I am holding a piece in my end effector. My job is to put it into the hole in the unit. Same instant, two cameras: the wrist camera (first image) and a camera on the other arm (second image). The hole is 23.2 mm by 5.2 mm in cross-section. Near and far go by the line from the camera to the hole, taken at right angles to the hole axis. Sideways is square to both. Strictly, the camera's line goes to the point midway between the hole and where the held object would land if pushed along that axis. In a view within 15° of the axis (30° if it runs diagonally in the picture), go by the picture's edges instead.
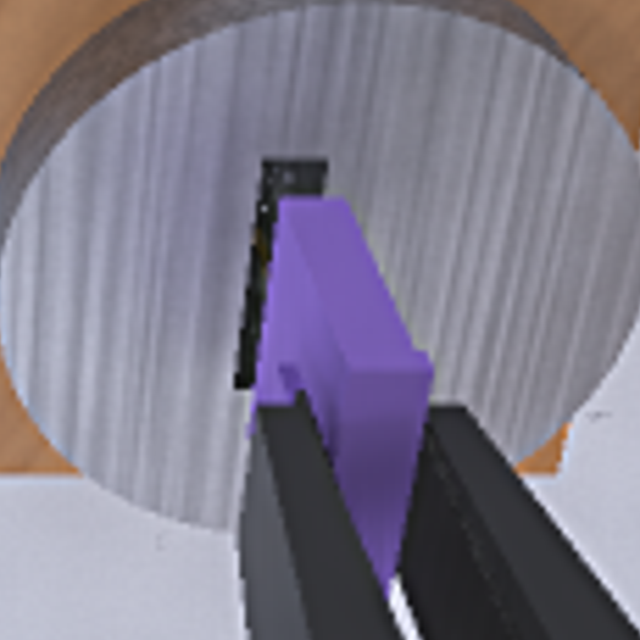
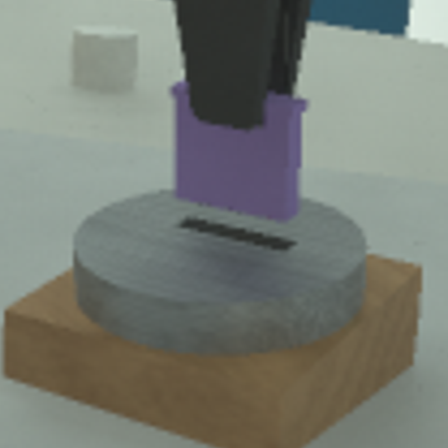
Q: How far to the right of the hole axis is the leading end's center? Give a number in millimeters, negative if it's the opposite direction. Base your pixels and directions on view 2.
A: 0.0
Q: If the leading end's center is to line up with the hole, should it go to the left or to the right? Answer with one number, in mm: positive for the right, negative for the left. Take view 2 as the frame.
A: 0.0
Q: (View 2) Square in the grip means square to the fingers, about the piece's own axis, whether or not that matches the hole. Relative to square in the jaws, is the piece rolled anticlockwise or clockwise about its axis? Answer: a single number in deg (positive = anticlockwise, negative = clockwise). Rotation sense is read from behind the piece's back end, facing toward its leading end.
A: 0.0
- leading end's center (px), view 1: (293, 318)
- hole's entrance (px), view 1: (279, 278)
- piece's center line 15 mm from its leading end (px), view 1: (341, 446)
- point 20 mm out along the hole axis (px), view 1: (339, 442)
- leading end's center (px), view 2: (235, 206)
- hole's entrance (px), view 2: (235, 233)
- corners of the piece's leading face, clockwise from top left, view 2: (175, 199), (189, 190), (298, 214), (285, 223)
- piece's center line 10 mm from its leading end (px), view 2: (236, 155)
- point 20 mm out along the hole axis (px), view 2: (236, 130)
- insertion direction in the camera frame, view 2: [0.03, 0.92, 0.39]
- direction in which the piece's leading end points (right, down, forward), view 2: [0.03, 0.92, 0.39]
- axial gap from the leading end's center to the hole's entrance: 5.4 mm
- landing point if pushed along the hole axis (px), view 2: (235, 233)
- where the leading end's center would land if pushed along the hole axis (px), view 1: (279, 278)
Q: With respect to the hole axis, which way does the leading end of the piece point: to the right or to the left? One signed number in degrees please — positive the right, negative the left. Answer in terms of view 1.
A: 0.0
